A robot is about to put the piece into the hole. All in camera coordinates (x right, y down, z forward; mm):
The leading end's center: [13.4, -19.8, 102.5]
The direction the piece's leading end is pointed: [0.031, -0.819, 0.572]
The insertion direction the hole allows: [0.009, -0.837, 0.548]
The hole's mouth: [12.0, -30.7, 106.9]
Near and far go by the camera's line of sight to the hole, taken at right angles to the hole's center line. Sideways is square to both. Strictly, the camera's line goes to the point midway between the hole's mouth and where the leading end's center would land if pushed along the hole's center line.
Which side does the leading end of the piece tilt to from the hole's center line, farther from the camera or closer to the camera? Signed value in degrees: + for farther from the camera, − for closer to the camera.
2
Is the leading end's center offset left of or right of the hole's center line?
right
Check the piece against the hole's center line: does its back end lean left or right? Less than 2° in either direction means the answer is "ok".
ok
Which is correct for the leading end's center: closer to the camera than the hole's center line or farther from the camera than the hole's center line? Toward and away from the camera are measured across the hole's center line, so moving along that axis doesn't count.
farther
